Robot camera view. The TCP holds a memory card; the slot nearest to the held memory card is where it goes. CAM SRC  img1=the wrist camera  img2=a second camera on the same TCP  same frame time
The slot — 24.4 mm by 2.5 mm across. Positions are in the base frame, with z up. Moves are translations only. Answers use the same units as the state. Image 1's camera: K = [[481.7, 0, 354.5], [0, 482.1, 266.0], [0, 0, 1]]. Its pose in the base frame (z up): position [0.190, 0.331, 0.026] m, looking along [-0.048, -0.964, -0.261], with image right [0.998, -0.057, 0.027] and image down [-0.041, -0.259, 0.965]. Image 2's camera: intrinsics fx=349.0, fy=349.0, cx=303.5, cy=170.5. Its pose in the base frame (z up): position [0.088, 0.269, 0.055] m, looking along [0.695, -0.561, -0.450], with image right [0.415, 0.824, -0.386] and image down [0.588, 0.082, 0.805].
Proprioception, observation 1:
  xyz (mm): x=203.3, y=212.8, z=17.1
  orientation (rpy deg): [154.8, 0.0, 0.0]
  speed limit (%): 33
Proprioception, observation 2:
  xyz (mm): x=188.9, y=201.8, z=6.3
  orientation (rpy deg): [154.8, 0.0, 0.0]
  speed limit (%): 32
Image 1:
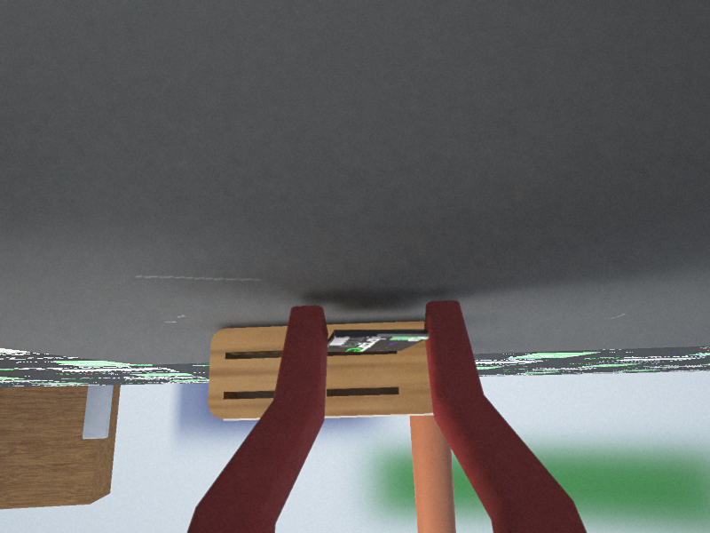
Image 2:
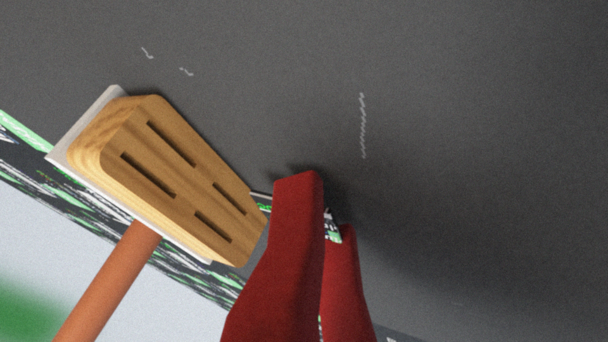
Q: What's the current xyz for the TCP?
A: x=188.9, y=201.8, z=6.3
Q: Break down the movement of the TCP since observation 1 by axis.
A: x=-14.4, y=-11.0, z=-10.8
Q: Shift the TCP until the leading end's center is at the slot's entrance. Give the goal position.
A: x=187.7, y=185.7, z=5.8
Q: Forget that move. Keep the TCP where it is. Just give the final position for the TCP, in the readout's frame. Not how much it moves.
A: x=188.9, y=201.8, z=6.3
